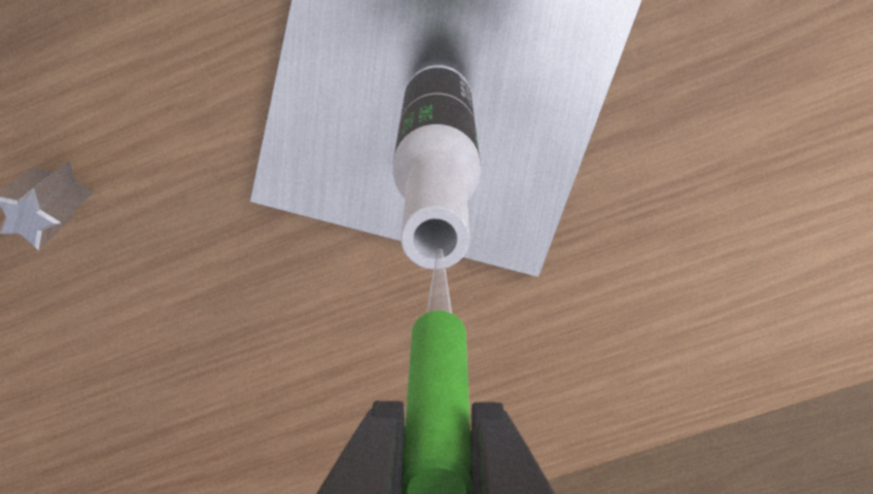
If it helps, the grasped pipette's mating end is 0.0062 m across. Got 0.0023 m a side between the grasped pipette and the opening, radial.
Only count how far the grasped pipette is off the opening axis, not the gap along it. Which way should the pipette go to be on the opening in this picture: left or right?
left
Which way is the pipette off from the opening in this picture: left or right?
right
